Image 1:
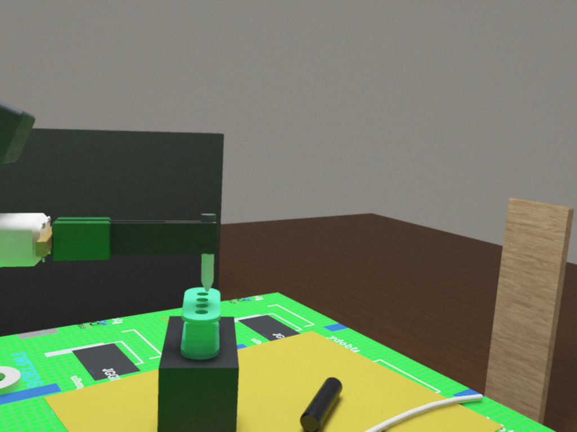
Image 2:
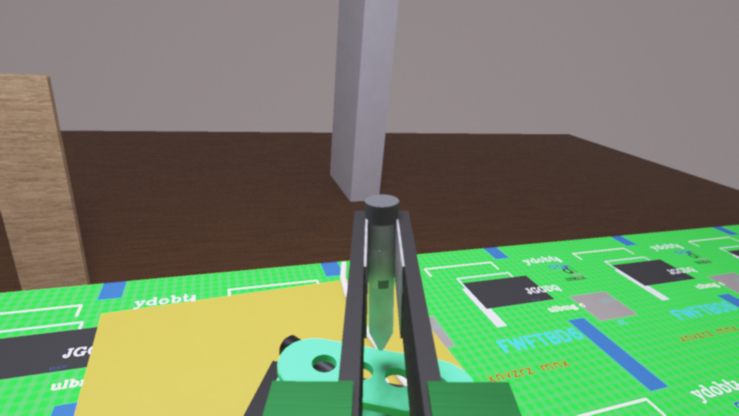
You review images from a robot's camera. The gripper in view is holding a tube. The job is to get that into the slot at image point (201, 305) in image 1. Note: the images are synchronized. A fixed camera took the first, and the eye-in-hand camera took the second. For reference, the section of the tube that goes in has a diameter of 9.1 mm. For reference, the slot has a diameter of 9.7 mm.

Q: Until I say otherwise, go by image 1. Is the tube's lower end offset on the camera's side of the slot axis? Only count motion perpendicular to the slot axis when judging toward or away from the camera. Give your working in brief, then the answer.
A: Image 1: bottom at [207, 291], slot at [201, 305]
Image 2: bottom at [380, 348], slot at [397, 377]
Let g be the gap along the axis, d the offset away from image 1's camera, and s the offset to the right in image 1
s ≈ 3.6 mm
In image 1 it looks 10.6 mm out along the axis: 0.94 g + 0.33 d = 10.6
In image 2 it looks -7.7 mm across the axis (right is positive): -1.0 d - 0.01 s = -7.7
Solving: g = 8.6 mm, d = 7.7 mm
=> No
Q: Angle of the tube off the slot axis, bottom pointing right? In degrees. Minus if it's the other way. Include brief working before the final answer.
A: Bottom at [207, 291]
50 mm back along its center line: [208, 226]
If it were straight, that would be at [209, 227]
The difference has a component of 1.0 px left
At about 1.34 px/mm, that's 1.0 / 1.34 = 0.7 mm
Its tail end leans asin(0.7 / 50) = 1° that way, so its bottom points right
=> 1
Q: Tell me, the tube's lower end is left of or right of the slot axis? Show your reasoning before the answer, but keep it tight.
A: Bottom at [207, 291], slot at [201, 305]
Gap along the axis ≈ 8.6 mm
Pushed straight in, it lands at [206, 302]
Its miss has a component of 4.8 px right
Scale that way ≈ 1.33 px/mm
Offset = 4.8 / 1.33 = 3.6 mm
=> Right
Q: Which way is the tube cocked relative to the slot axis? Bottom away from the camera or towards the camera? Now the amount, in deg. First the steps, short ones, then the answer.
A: If it were straight, the tube would be seen about 72° from end-on
It's seen about 77° from end-on
Its tail end leans 77 - 72 = 5° away from the camera, so its bottom points towards the camera
=> Towards, 5 degrees
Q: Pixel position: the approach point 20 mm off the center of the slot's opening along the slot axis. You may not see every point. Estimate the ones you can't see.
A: [202, 280]
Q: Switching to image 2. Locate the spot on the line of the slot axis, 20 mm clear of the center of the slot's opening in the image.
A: [404, 333]
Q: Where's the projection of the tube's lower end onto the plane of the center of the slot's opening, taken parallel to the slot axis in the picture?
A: [378, 366]
